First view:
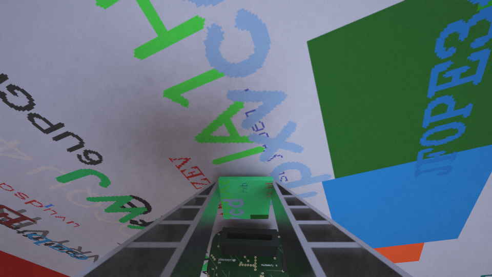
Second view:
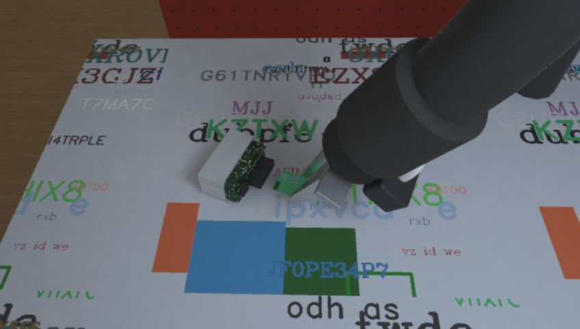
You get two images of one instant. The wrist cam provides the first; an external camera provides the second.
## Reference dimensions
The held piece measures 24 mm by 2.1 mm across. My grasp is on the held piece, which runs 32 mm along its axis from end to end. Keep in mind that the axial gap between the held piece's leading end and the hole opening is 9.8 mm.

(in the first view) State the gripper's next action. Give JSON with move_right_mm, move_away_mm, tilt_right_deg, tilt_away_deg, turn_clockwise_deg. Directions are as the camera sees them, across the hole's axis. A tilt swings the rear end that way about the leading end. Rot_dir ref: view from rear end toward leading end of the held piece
{"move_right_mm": 2.0, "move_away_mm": -5.5, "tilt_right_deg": 0, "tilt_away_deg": 0, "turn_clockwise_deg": 2}
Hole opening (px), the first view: (249, 236)
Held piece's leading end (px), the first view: (245, 217)
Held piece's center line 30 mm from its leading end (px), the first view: (245, 181)
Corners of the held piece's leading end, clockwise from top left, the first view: (224, 215), (267, 215), (268, 219), (223, 219)
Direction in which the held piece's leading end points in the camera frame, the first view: [0.00, 0.79, 0.61]
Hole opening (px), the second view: (267, 174)
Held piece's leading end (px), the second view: (277, 179)
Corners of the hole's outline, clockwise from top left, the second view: (273, 163), (273, 165), (261, 185), (261, 183)
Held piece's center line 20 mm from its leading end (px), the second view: (296, 186)
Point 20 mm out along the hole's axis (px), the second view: (286, 181)
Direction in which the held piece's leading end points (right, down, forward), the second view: [-0.91, -0.31, 0.27]
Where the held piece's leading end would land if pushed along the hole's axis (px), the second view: (268, 176)
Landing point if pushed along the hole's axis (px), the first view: (246, 226)

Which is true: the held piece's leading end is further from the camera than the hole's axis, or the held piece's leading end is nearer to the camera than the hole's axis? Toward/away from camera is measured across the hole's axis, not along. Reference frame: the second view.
Further
